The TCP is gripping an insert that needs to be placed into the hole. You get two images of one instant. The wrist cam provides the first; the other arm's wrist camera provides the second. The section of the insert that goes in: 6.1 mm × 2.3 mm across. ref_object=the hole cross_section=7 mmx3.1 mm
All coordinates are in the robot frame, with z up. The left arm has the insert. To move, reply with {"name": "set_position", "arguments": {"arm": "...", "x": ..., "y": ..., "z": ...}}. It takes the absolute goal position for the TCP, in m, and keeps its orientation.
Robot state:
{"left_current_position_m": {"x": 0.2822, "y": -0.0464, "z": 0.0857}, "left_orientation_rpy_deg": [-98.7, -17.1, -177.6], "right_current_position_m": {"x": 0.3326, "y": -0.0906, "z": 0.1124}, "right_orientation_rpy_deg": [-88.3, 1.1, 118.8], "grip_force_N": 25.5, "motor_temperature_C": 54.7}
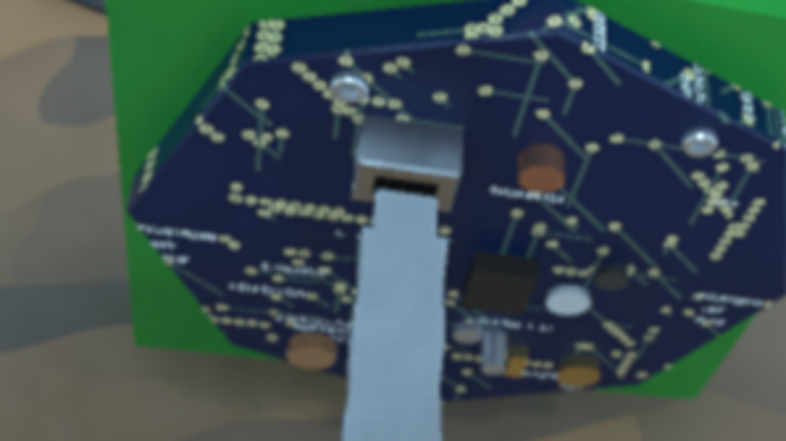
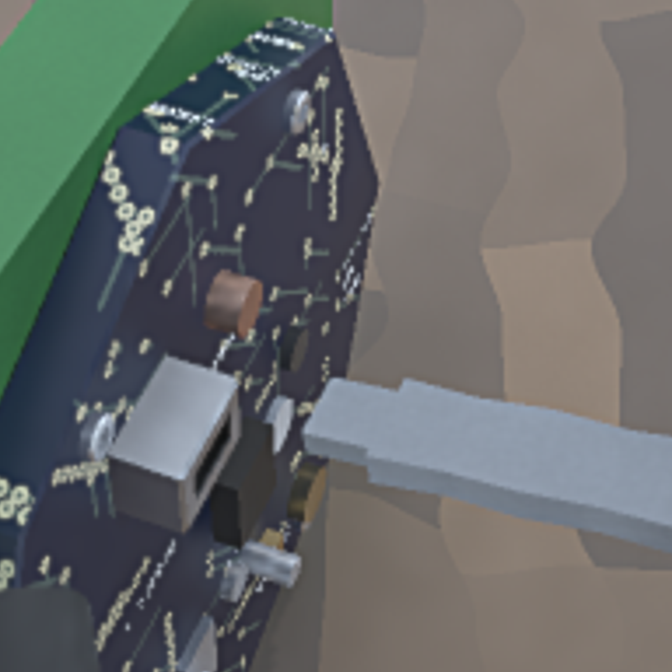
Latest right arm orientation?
[-88.3, 1.1, 118.8]
